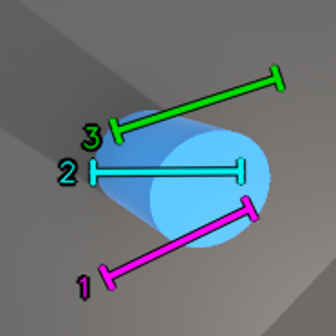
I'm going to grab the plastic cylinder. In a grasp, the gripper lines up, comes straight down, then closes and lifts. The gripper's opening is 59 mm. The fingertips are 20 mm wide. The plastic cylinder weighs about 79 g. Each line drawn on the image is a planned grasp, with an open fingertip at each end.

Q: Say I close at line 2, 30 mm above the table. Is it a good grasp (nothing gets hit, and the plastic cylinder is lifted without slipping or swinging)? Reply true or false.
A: true
